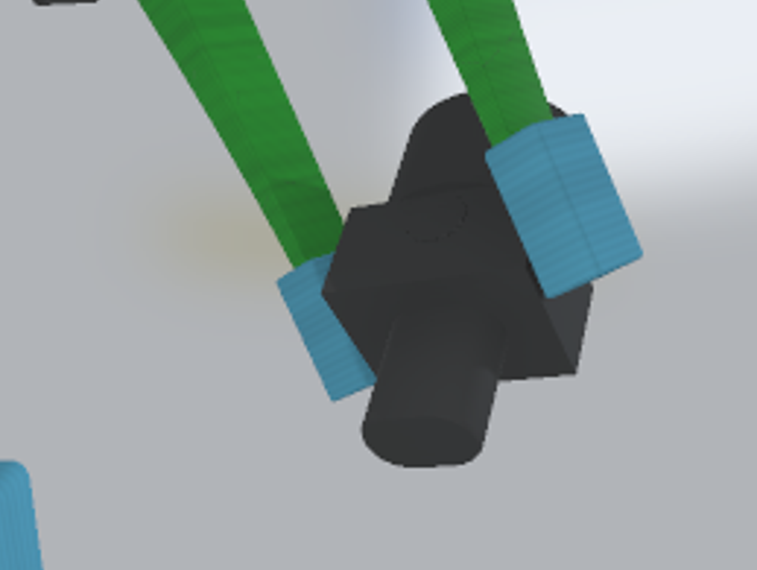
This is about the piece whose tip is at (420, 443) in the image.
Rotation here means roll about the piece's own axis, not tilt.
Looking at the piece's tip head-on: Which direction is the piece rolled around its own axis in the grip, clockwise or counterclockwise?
clockwise
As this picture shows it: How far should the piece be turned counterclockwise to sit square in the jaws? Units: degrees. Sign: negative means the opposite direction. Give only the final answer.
22
